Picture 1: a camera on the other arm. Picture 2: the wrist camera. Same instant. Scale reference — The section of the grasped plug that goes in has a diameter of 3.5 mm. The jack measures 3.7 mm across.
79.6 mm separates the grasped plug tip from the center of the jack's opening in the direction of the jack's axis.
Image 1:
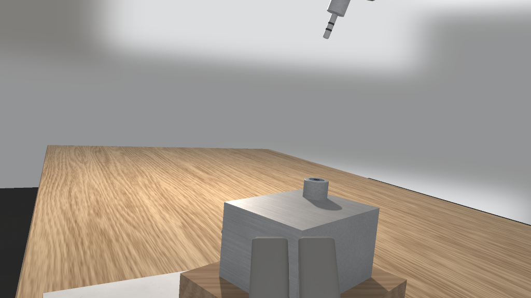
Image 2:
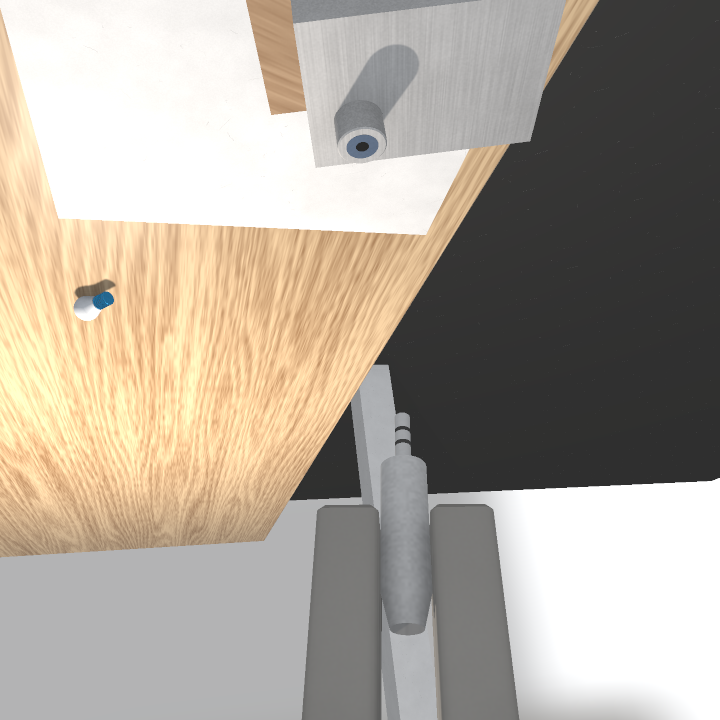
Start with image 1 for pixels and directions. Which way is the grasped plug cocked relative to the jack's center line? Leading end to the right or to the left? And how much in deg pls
17° left

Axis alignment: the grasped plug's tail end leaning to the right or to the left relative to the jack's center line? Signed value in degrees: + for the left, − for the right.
-17

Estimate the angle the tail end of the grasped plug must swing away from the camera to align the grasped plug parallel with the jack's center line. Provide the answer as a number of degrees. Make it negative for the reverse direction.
+4

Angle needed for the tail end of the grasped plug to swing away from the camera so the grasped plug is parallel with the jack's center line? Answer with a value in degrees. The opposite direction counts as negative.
+4

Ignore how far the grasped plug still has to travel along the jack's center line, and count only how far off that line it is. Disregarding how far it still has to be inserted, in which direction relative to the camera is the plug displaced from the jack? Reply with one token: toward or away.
away

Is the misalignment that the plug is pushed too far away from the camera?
Yes
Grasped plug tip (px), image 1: [325, 38]
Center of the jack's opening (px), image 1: [316, 179]
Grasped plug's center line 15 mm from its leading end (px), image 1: [336, 11]
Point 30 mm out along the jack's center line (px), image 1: [321, 127]
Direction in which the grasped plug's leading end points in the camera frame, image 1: [-0.35, 0.91, 0.21]
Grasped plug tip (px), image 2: [402, 415]
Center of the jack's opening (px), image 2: [362, 146]
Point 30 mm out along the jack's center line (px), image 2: [375, 233]
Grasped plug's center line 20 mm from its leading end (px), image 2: [403, 491]
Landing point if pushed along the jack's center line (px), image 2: [362, 155]
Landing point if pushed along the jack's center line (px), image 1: [311, 178]
